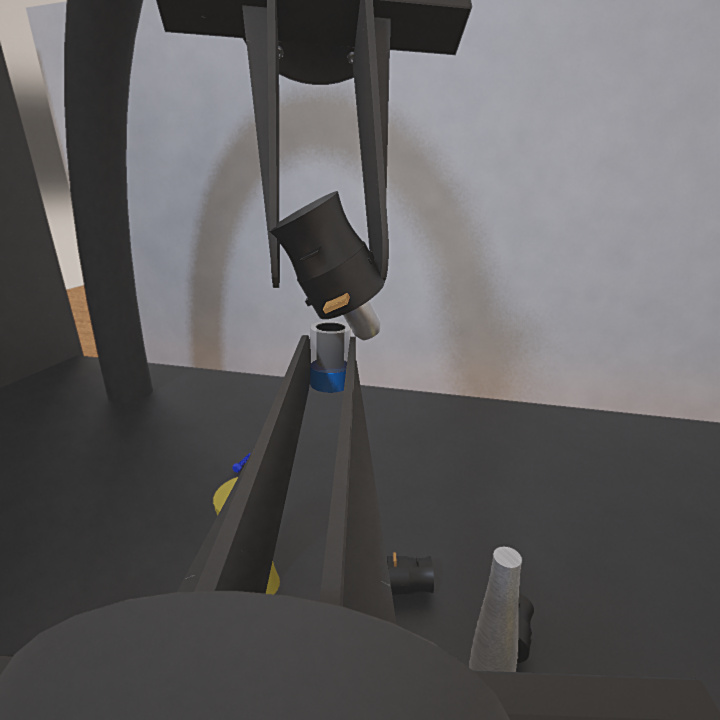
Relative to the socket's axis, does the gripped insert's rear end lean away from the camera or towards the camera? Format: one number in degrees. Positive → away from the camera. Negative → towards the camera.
-5
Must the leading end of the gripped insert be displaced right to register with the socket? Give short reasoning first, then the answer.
Tip at (370, 333), socket at (330, 326)
Gap along the axis ≈ 2.1 mm
Pushed straight in, it lands at (370, 339)
Its miss has a component of 40.1 px right
Scale that way ≈ 2.73 px/mm
Offset = 40.1 / 2.73 = 14.7 mm
=> no
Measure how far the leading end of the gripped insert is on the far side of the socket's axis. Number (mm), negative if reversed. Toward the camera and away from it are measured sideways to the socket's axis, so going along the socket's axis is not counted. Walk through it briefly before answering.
Tip at (370, 333), socket at (330, 326)
Gap along the axis ≈ 2.1 mm
Pushed straight in, it lands at (370, 339)
Its miss has a component of 11.4 px towards the camera
Scale that way ≈ 0.86 px/mm
Offset = 11.4 / 0.86 = 13.3 mm
=> -13.3
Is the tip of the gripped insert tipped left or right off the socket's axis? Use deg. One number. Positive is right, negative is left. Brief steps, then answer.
Tip at (370, 333)
30 mm back along its center line: (329, 258)
If it were straight, that would be at (374, 246)
The difference has a component of 45.1 px left
At about 3.07 px/mm, that's 45.1 / 3.07 = 14.7 mm
Its rear end leans asin(14.7 / 30) = 29° that way, so its tip points right
=> 29
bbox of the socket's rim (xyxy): [316, 322, 344, 331]
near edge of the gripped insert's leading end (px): (371, 338)
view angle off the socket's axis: 72 deg
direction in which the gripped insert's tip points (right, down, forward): [0.46, 0.79, 0.41]
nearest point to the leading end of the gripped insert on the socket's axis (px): (330, 321)
